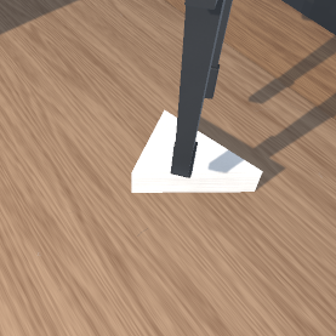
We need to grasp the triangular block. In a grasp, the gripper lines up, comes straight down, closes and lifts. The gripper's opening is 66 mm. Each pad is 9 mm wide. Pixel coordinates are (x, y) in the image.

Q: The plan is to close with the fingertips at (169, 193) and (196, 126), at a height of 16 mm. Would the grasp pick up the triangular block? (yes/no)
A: yes
